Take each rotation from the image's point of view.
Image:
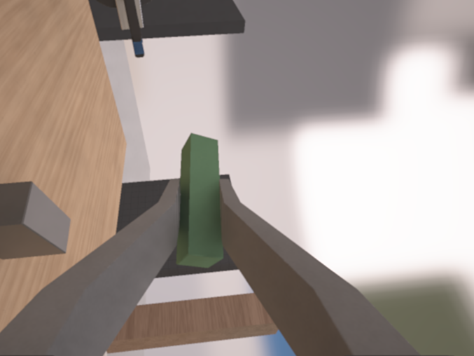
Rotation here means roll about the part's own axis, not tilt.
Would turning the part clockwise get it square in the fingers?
no
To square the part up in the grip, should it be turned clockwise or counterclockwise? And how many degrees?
22 deg counterclockwise
